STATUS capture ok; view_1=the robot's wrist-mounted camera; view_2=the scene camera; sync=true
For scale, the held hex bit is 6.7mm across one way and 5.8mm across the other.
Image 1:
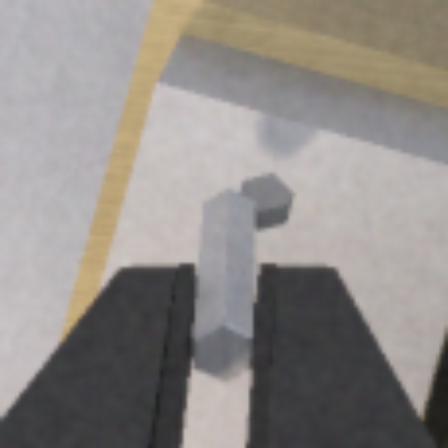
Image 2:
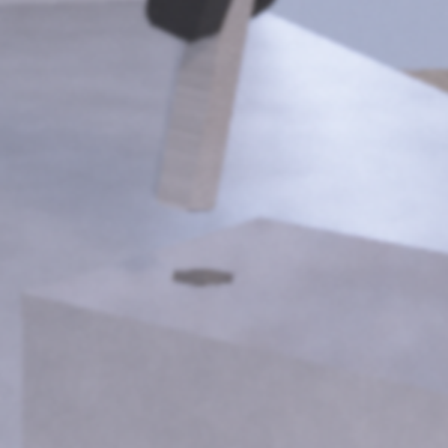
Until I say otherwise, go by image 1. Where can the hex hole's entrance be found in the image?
(264, 202)
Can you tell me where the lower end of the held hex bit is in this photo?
(229, 214)
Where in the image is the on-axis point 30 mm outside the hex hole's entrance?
(250, 286)
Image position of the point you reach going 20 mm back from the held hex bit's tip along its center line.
(225, 299)
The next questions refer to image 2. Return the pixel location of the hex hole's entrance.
(202, 277)
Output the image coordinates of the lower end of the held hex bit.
(182, 204)
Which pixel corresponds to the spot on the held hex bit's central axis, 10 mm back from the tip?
(200, 104)
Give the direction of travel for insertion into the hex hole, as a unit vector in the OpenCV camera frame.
[-0.01, 0.96, 0.28]
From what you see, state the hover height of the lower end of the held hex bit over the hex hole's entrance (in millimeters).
8.1
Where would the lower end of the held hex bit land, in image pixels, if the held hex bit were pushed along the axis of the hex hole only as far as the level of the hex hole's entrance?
(181, 285)
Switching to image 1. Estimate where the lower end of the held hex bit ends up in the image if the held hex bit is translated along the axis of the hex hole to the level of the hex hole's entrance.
(234, 194)
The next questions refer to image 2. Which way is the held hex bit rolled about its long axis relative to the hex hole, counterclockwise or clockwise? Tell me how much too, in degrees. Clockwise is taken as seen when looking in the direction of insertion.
16 degrees counterclockwise
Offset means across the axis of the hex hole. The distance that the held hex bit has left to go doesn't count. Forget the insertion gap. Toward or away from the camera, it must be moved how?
Away from the camera
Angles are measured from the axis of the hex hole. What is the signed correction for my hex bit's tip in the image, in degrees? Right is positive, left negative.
9°
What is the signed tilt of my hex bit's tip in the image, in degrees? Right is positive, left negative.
-9°
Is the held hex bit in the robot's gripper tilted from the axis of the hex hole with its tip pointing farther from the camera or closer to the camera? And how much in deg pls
0 degrees
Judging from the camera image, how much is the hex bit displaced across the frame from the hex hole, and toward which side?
2.1 mm toward the left
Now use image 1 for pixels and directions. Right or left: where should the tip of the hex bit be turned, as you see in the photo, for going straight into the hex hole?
right
